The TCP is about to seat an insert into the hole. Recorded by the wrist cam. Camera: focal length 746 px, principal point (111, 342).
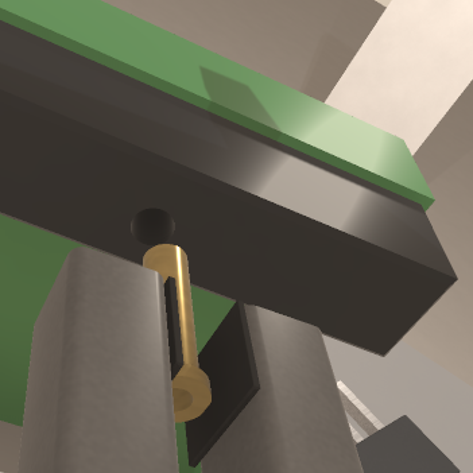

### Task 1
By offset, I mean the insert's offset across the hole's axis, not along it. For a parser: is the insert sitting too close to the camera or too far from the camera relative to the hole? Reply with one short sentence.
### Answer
It is too close to the camera.

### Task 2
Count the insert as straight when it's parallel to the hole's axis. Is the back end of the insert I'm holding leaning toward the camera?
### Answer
No.

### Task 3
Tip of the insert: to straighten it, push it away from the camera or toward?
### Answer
Away

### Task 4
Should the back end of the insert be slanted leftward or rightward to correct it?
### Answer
It should be slanted leftward.

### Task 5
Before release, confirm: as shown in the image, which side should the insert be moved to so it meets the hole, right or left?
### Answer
Left

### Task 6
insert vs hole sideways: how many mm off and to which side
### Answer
1.7 mm, right

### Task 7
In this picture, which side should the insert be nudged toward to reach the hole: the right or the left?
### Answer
It should be nudged toward the left.
